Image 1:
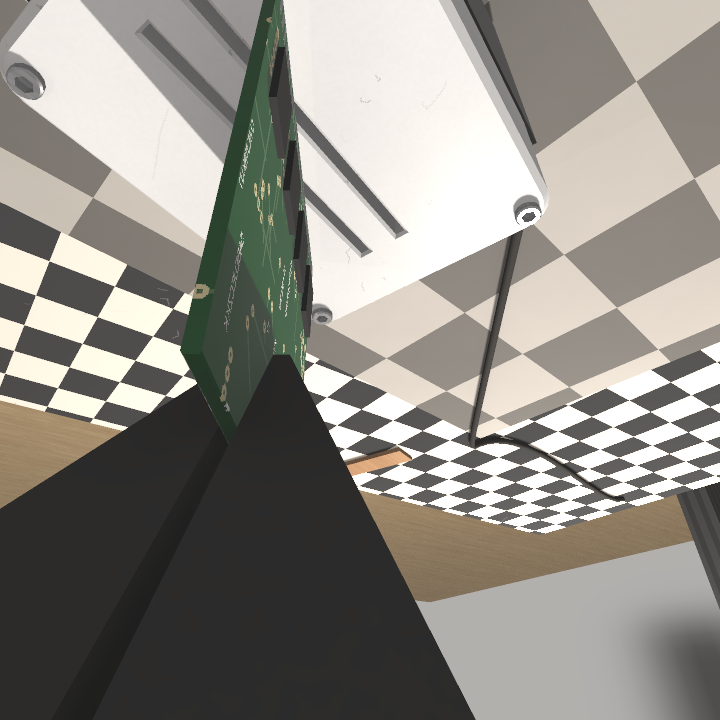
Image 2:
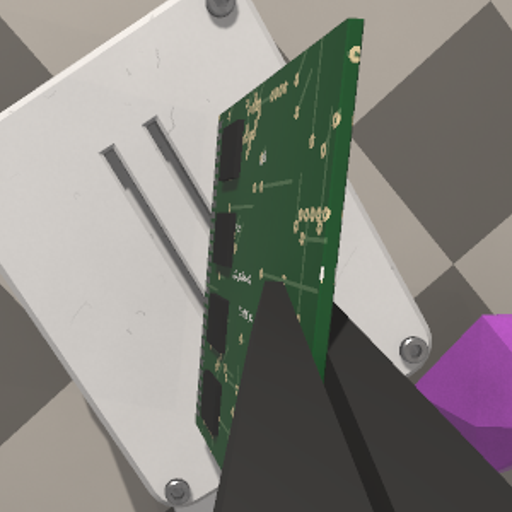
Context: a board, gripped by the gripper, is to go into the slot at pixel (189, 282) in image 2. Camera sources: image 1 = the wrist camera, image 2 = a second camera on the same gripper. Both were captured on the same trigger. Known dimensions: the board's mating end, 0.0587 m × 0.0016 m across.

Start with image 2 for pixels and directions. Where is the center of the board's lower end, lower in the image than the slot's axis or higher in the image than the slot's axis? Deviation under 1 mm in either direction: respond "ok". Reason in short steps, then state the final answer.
Leading end at (210, 275), slot at (189, 282)
Gap along the axis ≈ 4.1 mm
Pushed straight in, it lands at (207, 273)
Its miss has a component of 9.2 px toward the top of the picture
Scale that way ≈ 5.03 px/mm
Offset = 9.2 / 5.03 = 1.8 mm
So: Higher
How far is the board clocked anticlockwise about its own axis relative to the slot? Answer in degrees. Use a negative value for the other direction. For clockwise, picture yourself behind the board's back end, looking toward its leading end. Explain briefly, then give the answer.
Across its leading end, its midline runs from (199, 417) to (222, 121)
Matched to the slot, that would run from (283, 394) to (131, 145)
So it's rolled about 36° clockwise
So: -36
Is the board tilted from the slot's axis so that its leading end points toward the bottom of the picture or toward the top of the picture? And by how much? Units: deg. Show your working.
Leading end at (210, 275)
50 mm back along its center line: (288, 311)
If it were straight, that would be at (270, 322)
The difference has a component of 10.8 px toward the top of the picture
At about 8.31 px/mm, that's 10.8 / 8.31 = 1.3 mm
Its back end leans asin(1.3 / 50) = 1° that way, so its leading end points toward the bottom of the picture
So: 1° down
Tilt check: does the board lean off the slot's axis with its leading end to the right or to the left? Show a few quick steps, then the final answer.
Leading end at (210, 275)
50 mm back along its center line: (288, 311)
If it were straight, that would be at (270, 322)
The difference has a component of 17.6 px to the right
At about 8.35 px/mm, that's 17.6 / 8.35 = 2.1 mm
Its back end leans asin(2.1 / 50) = 2° that way, so its leading end points to the left
So: Left
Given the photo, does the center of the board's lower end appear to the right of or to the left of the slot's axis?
Right
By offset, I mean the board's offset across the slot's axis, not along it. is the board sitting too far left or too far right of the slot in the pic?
too far right
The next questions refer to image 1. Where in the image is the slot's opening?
(315, 136)
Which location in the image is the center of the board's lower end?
(296, 160)
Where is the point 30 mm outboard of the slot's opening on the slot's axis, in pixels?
(311, 251)
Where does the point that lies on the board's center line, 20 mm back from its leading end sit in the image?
(286, 238)
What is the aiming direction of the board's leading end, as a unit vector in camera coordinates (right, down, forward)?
[0.01, -0.84, 0.54]
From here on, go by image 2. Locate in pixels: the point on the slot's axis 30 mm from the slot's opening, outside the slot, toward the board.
(210, 305)
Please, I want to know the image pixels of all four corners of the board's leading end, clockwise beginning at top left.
(218, 121), (226, 121), (203, 418), (195, 417)
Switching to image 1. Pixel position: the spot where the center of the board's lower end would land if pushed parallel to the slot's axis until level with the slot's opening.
(297, 146)
